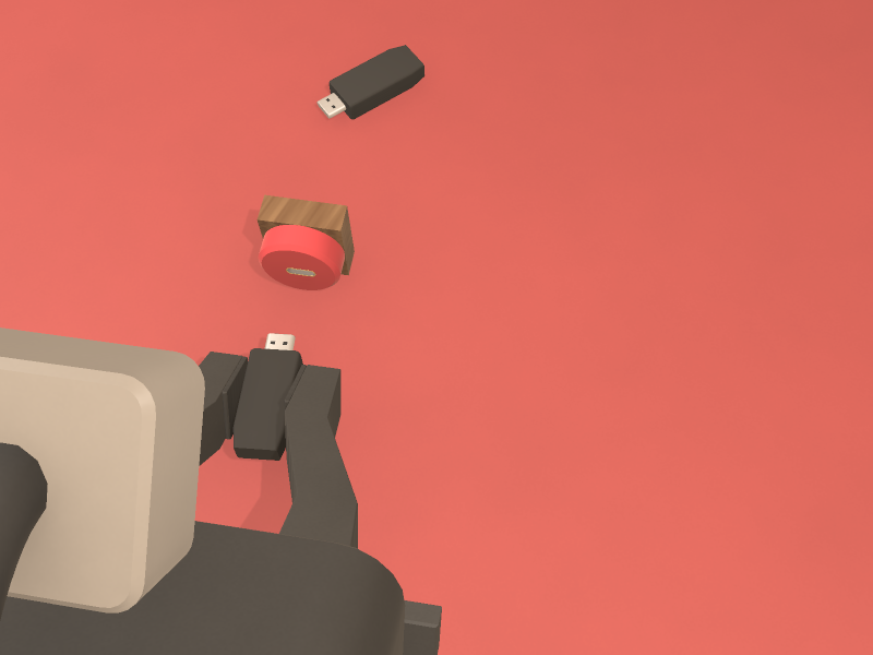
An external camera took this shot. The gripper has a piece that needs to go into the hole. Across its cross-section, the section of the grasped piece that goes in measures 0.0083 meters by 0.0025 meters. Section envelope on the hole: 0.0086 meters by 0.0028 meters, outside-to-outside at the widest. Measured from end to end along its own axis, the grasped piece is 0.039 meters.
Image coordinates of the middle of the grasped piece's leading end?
x=281, y=335
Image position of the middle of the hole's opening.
x=300, y=272
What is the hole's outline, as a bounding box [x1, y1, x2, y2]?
[287, 268, 314, 275]
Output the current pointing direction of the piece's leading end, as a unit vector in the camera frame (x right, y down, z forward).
[0.09, -0.83, 0.54]
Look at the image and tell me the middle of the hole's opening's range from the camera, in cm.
30.2 cm
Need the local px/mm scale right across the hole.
3.3
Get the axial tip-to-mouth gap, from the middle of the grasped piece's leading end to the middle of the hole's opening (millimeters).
22.0 mm
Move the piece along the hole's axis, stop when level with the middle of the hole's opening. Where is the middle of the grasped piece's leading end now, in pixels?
x=298, y=272
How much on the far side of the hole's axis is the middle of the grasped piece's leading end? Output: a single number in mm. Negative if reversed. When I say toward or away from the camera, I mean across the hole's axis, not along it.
0.5
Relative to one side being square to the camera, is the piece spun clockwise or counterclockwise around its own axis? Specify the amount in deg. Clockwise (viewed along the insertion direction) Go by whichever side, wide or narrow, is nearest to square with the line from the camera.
Counterclockwise, 15.1°
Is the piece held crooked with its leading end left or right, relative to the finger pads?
Left
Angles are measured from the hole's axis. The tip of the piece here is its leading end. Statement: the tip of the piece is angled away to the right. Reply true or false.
false
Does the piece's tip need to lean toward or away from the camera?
It needs to lean toward the camera.
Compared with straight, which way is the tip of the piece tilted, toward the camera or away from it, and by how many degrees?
Away from the camera, 6.3°
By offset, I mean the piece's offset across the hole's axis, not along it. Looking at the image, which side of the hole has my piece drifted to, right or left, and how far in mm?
Left, 0.6 mm
